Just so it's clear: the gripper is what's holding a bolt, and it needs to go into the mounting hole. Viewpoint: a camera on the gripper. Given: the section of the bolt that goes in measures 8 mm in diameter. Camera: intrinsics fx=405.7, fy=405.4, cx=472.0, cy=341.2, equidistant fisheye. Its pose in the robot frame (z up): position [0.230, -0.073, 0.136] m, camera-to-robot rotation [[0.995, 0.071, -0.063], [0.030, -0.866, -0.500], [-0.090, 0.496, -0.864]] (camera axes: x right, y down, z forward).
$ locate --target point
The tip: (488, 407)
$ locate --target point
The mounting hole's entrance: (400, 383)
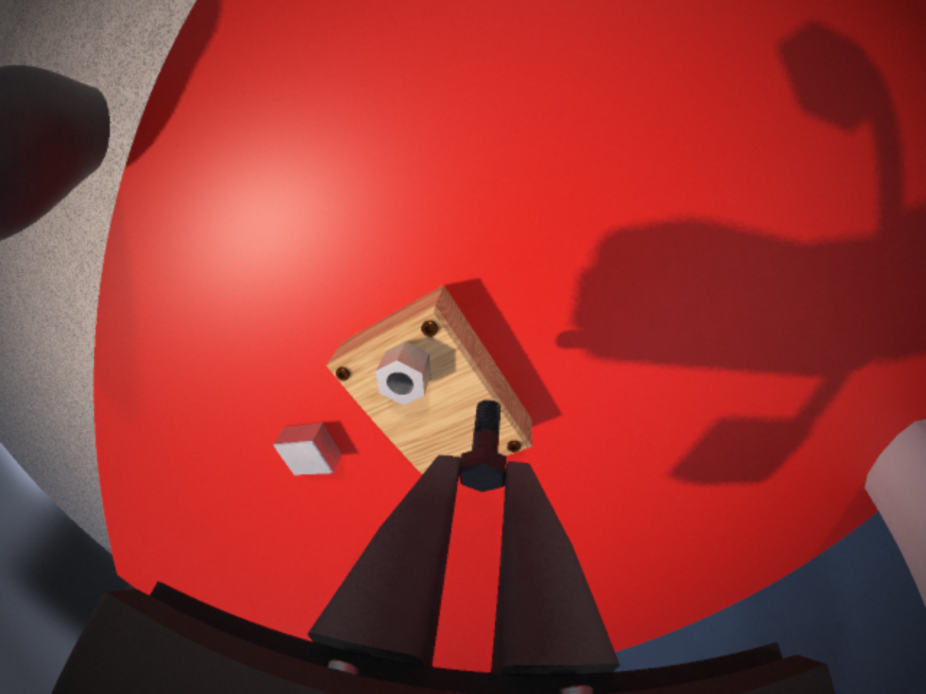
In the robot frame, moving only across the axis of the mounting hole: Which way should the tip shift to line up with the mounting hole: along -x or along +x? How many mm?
-x, 29.5 mm
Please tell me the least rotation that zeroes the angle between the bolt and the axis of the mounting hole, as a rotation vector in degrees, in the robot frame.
[-7, 0, 0]
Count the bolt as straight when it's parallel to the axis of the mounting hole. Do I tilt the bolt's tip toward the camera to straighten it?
No.
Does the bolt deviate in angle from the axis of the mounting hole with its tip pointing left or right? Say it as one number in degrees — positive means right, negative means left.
-1
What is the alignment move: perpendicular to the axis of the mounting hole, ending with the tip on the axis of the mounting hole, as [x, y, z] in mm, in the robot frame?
[-29.5, 3.5, 0.0]
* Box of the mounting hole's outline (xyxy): [386, 371, 413, 394]
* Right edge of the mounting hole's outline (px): (413, 387)
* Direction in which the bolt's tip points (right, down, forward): [0.09, -0.60, 0.79]
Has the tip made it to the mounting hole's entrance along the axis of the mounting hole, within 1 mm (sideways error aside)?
No
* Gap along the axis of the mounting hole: 4.0 mm
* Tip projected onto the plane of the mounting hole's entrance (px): (489, 399)
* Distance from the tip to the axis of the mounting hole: 29.7 mm
